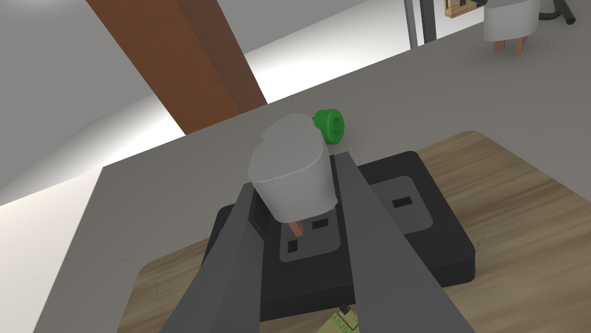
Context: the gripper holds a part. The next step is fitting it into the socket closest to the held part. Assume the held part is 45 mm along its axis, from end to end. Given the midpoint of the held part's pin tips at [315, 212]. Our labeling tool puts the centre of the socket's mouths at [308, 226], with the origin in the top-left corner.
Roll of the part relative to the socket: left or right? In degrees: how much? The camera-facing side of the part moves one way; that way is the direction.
0°

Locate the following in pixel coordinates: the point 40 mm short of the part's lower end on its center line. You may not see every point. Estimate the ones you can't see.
[288, 158]

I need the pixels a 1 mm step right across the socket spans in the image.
1.7

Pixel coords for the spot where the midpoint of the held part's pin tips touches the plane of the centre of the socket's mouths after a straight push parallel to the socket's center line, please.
[320, 221]
